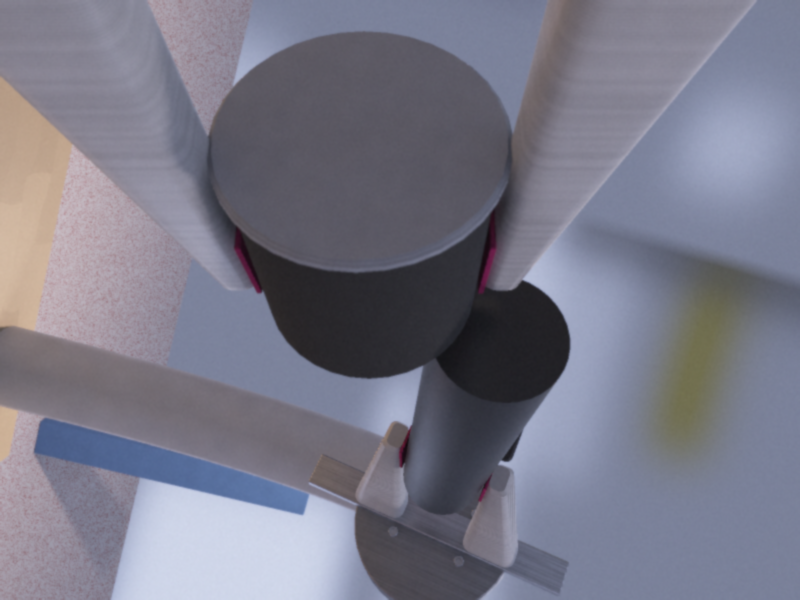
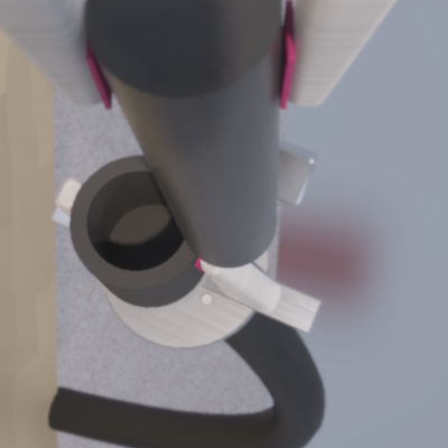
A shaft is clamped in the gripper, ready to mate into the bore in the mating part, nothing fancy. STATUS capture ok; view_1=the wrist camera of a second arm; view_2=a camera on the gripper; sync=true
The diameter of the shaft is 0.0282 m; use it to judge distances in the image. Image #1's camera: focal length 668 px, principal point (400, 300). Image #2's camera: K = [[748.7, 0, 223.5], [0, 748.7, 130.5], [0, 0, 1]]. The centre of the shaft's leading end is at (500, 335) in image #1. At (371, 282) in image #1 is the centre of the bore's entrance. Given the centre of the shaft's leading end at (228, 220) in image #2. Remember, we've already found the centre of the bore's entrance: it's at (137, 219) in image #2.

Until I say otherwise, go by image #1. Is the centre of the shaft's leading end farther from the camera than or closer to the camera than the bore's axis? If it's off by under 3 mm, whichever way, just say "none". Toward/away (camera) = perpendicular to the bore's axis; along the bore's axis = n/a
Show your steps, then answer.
Image #1: tip at (500, 335), bore at (371, 282)
Image #2: tip at (228, 220), bore at (137, 219)
Let g be the gap along the axis, d the offset away from image #1's camera, and s the offset to the right in image #1
s ≈ 26.7 mm
In image #1 it looks 12.5 mm out along the axis: 0.5 g - 0.85 d + 0.17 s = 12.5
In image #2 it looks 23.5 mm across the axis (right is positive): -0.71 d + 0.7 s = 23.5
Solving: g = 4.4 mm, d = -6.8 mm
So: closer
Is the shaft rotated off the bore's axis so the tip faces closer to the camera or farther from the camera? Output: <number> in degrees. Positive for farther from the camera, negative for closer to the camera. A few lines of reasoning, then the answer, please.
Tip at (500, 335)
50 mm back along its center line: (467, 412)
If it were straight, that would be at (475, 415)
The difference has a component of 1.9 px farther from the camera
At about 3.6 px/mm, that's 1.9 / 3.6 = 0.5 mm
Its tail end leans asin(0.5 / 50) = 1° that way, so its tip points closer to the camera
So: -1
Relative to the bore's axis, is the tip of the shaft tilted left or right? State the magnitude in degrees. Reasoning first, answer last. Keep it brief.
Tip at (500, 335)
50 mm back along its center line: (467, 412)
If it were straight, that would be at (475, 415)
The difference has a component of 7.8 px left
At about 3.78 px/mm, that's 7.8 / 3.78 = 2.1 mm
Its tail end leans asin(2.1 / 50) = 2° that way, so its tip points right
So: right, 2°
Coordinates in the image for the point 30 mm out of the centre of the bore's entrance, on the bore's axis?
(376, 344)
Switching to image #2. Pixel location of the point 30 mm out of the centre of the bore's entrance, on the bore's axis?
(123, 191)
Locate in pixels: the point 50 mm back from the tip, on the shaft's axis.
(217, 167)
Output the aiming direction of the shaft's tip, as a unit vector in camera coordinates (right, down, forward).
[0.06, 0.36, 0.93]
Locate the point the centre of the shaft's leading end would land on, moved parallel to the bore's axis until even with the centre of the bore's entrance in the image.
(229, 224)
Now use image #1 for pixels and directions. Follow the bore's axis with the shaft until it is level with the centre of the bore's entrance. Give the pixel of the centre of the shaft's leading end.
(503, 325)
